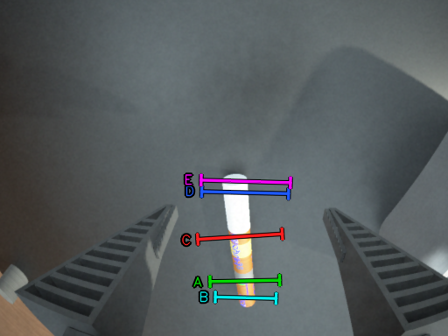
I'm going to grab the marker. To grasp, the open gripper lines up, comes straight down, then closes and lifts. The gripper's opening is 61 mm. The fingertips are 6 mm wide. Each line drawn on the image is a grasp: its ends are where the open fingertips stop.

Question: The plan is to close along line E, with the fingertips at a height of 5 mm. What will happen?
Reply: It's held firmly, and lifts cleanly.
